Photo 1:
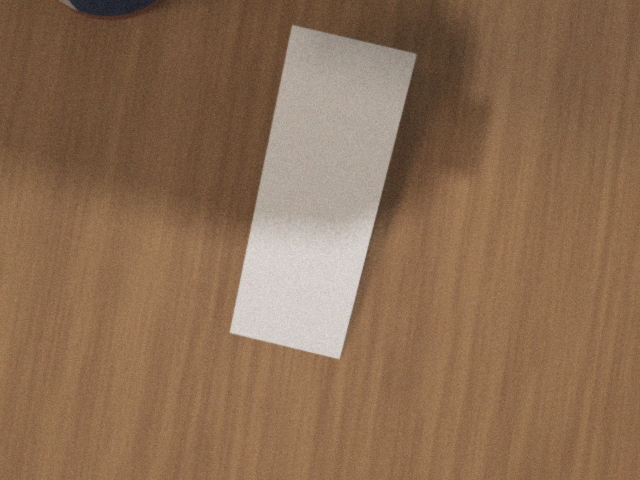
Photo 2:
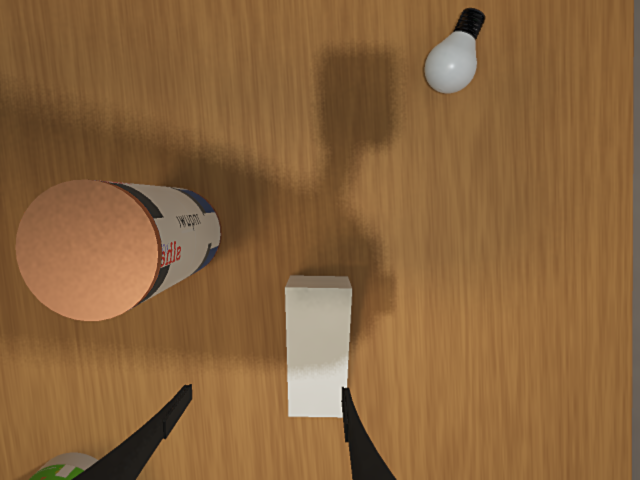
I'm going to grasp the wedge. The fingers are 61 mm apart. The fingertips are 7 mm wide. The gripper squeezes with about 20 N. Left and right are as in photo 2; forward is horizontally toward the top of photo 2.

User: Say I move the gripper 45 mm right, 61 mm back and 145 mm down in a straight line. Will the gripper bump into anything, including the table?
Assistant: Yes.
